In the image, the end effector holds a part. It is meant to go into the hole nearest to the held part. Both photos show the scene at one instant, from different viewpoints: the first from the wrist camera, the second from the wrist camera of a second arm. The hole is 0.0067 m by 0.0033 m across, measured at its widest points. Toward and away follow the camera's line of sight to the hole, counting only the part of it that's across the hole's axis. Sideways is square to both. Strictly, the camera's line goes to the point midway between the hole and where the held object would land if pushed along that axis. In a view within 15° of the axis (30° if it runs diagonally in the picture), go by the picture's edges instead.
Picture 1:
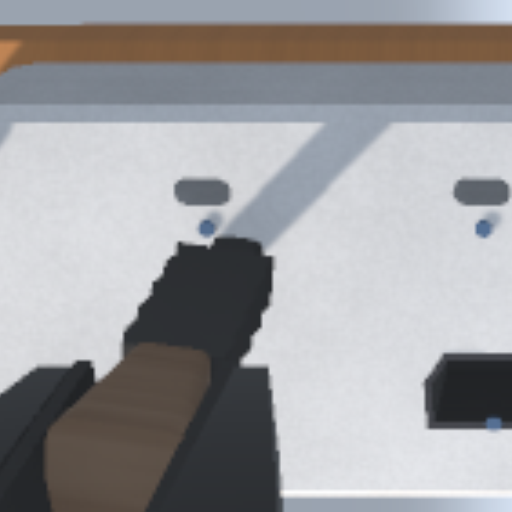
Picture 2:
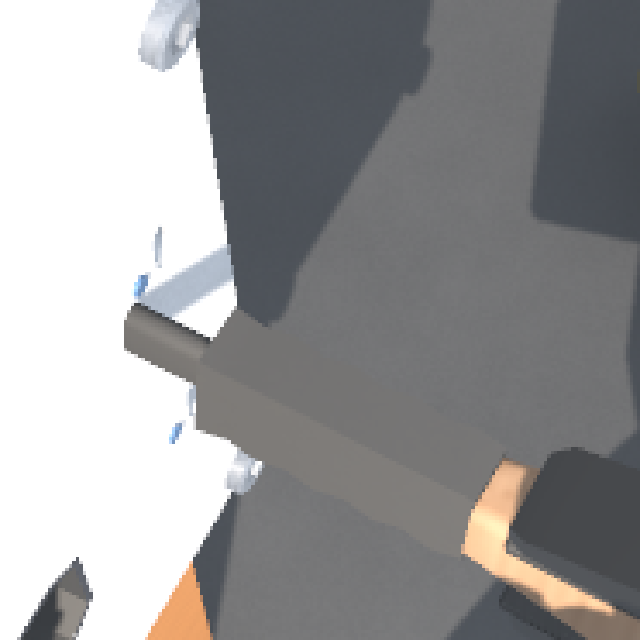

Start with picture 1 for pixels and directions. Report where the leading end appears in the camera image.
(238, 246)
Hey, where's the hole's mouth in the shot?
(202, 192)
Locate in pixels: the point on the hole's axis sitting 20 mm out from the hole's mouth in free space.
(156, 260)
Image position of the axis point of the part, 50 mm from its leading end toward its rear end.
(127, 460)
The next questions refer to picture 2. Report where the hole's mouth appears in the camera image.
(164, 242)
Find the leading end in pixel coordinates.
(130, 325)
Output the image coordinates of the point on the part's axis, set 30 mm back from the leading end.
(449, 487)
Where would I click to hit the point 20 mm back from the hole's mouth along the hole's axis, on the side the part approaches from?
(377, 347)
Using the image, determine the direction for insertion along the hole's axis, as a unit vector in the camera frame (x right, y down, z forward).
[-0.89, -0.45, 0.12]
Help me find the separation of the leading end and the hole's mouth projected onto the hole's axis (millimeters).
0.2 mm
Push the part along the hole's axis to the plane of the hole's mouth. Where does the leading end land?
(128, 324)
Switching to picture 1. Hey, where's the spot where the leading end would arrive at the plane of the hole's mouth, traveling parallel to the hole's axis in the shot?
(239, 245)
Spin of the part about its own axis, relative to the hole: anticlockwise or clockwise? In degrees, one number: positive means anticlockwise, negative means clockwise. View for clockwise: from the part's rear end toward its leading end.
-10
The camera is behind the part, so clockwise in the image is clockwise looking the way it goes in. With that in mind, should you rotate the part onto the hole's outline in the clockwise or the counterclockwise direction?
Rotate it in the counterclockwise direction.
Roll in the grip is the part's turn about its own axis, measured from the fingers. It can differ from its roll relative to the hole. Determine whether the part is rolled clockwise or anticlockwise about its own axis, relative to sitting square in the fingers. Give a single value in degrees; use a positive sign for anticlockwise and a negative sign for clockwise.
-10
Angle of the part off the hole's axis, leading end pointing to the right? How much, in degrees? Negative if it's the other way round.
-1
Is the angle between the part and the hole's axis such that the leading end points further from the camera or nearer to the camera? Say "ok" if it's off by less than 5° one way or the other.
ok
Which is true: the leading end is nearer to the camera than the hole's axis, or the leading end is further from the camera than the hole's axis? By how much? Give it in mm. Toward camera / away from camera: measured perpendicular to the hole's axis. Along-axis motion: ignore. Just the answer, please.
further, 3.6 mm
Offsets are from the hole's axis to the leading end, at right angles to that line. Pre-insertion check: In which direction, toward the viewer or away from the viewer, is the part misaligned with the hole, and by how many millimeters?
Away from the viewer, 3.6 mm
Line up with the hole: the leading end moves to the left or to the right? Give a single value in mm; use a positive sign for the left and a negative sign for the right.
+6.6
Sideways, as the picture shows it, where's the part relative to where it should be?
Too far right
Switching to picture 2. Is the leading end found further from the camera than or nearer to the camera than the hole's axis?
further
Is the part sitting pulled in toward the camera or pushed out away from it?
Pushed out away from the camera, 0.9 mm.
